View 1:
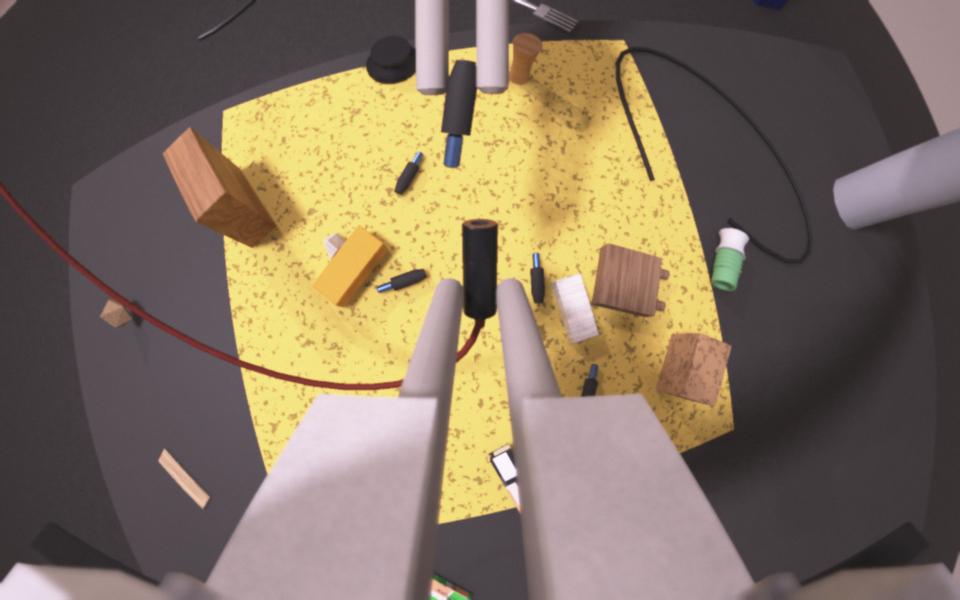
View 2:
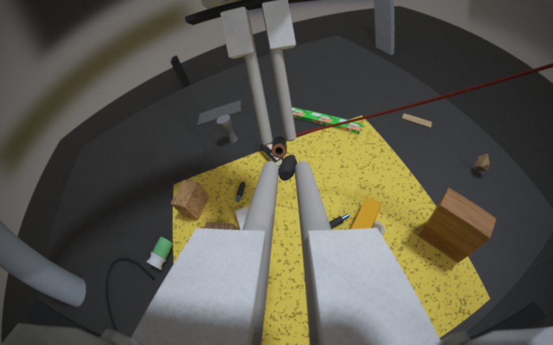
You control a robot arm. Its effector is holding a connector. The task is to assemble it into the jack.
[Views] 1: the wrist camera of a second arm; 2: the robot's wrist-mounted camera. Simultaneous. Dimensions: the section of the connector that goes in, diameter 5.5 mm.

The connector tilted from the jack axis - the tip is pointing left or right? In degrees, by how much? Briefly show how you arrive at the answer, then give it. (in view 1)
Tip at (451, 167)
30 mm back along its center line: (463, 75)
If it were straight, that would be at (449, 74)
The difference has a component of 13.7 px right
At about 3.25 px/mm, that's 13.7 / 3.25 = 4.2 mm
Its tail end leans asin(4.2 / 30) = 8° that way, so its tip points left
Answer: left, 8°
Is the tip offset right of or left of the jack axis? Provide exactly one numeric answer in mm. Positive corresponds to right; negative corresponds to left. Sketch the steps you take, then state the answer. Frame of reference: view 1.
Tip at (451, 167), jack at (479, 223)
Gap along the axis ≈ 18.2 mm
Pushed straight in, it lands at (452, 221)
Its miss has a component of 27.7 px left
Scale that way ≈ 3.03 px/mm
Offset = 27.7 / 3.03 = 9.1 mm
Answer: -9.1
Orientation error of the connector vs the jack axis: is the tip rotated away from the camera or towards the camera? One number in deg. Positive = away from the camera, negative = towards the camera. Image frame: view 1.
-1
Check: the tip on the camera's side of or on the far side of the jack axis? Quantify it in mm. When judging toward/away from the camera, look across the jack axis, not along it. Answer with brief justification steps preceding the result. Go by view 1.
View 1: tip at (451, 167), jack at (479, 223)
View 2: tip at (291, 157), jack at (278, 150)
Let g be the gap along the axis, d the offset away from view 1's camera, and s the offset to the right in view 1
s ≈ -9.1 mm
In view 1 it looks 18.1 mm out along the axis: 0.96 g + 0.27 d + 0.01 s = 18.1
In view 2 it looks 3.5 mm out along the axis: 0.23 g + 0.92 d + 0.32 s = 3.5
Solving: g = 18.3 mm, d = 2.4 mm
Answer: far side, 2.4 mm
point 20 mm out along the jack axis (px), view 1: (479, 162)
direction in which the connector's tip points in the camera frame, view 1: [-0.14, 0.89, 0.43]
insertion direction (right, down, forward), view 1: [0.00, 0.89, 0.45]
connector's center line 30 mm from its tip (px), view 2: (285, 172)
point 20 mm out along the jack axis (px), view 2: (278, 157)
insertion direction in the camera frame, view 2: [0.04, -0.32, 0.95]
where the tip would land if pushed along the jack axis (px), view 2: (291, 151)
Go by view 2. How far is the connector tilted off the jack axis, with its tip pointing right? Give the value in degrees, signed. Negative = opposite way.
+8
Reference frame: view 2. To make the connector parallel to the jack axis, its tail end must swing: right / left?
right
